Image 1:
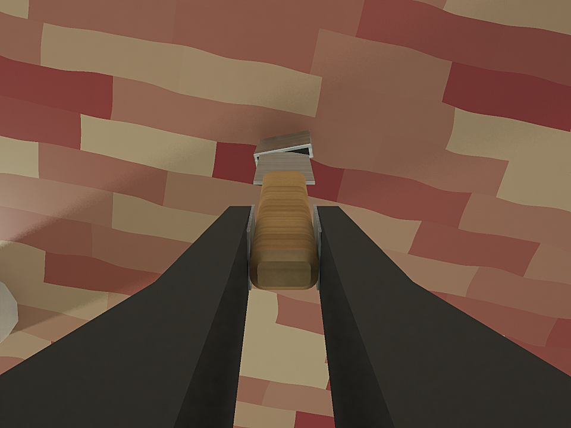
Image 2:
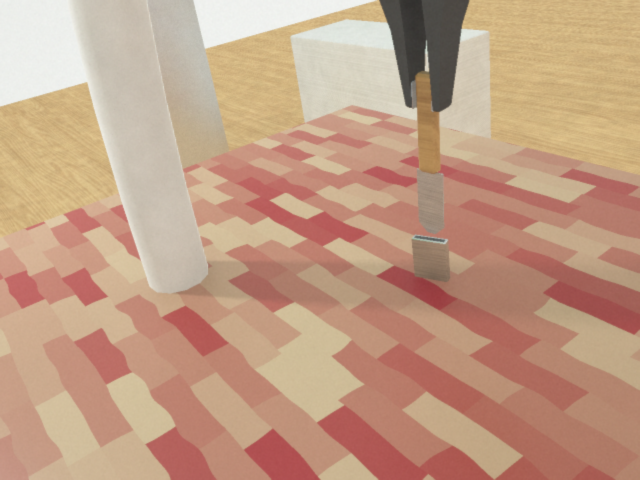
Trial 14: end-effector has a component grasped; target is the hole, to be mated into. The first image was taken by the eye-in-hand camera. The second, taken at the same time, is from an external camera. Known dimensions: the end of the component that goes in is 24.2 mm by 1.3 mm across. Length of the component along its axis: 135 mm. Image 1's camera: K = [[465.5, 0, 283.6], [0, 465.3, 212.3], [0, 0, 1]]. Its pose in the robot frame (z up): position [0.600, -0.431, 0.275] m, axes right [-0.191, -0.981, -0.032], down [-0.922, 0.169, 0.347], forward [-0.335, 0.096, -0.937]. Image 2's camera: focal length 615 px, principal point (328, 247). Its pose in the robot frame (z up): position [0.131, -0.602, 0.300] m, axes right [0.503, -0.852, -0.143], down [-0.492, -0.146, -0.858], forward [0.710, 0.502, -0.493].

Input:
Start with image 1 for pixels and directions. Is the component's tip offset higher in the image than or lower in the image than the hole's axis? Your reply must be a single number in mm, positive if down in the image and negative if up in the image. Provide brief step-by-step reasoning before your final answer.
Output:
Tip at (284, 152), hole at (283, 156)
Gap along the axis ≈ 4.5 mm
Pushed straight in, it lands at (284, 150)
Its miss has a component of 5.3 px up in the image
Scale that way ≈ 1.89 px/mm
Offset = 5.3 / 1.89 = 2.8 mm
Final answer: -2.8
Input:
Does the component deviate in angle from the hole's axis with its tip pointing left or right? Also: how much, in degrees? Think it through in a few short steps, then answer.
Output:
Tip at (284, 152)
50 mm back along its center line: (284, 178)
If it were straight, that would be at (280, 180)
The difference has a component of 3.9 px right
At about 2.45 px/mm, that's 3.9 / 2.45 = 1.6 mm
Its tail end leans asin(1.6 / 50) = 2° that way, so its tip points left
Final answer: Left, 2°
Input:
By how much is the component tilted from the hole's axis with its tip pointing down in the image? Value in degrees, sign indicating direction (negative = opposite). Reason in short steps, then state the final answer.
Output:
Tip at (284, 152)
50 mm back along its center line: (284, 178)
If it were straight, that would be at (280, 180)
The difference has a component of 1.8 px up in the image
At about 2.36 px/mm, that's 1.8 / 2.36 = 0.8 mm
Its tail end leans asin(0.8 / 50) = 1° that way, so its tip points down in the image
Final answer: 1
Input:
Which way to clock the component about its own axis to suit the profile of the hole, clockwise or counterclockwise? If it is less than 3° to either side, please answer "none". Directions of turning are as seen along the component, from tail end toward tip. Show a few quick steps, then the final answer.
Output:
Across its tip, its midline runs from (276, 152) to (291, 152)
Matched to the hole, that would run from (276, 154) to (291, 151)
So it's rolled about 11° clockwise
Final answer: Counterclockwise
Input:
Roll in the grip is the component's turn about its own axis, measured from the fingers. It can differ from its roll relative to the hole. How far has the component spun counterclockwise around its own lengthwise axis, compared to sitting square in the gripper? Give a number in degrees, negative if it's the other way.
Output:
0
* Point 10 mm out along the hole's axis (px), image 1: (282, 160)
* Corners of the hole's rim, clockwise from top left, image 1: (256, 156), (308, 147), (309, 155), (258, 164)
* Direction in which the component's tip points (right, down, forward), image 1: [0.00, -0.33, 0.94]
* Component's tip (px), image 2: (431, 232)
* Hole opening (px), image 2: (429, 238)
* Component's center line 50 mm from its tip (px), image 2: (430, 178)
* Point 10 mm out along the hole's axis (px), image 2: (428, 228)
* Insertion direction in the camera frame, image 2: [0.14, 0.86, 0.49]
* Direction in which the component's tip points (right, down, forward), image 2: [0.11, 0.86, 0.50]
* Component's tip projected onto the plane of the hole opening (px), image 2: (432, 237)
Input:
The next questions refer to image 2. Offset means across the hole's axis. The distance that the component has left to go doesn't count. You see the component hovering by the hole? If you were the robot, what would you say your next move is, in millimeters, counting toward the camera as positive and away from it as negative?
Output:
+1.9 mm
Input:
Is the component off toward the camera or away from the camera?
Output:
away from the camera
